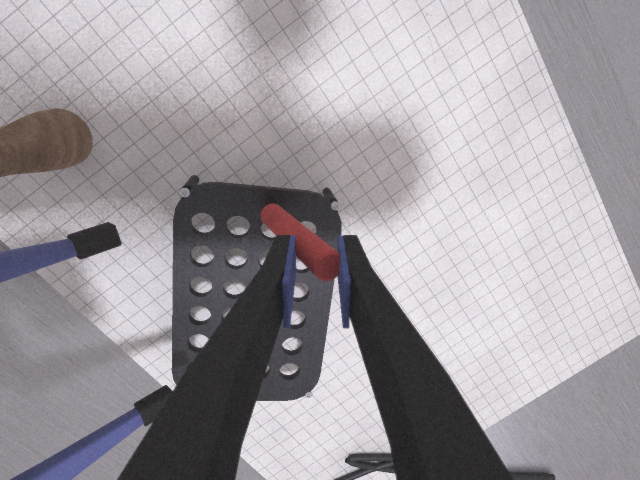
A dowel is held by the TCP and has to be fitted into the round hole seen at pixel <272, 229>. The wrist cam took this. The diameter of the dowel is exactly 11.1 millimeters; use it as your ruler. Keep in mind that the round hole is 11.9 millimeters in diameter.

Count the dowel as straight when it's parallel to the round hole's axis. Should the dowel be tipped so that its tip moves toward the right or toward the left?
Its tip should move toward the right.
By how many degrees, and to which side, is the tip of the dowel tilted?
15° to the left
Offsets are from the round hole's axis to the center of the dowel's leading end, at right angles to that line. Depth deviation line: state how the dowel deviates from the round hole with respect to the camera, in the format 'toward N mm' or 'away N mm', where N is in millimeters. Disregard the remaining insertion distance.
toward 10.6 mm
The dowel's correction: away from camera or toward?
Away from the camera.
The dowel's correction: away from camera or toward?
Away from the camera.
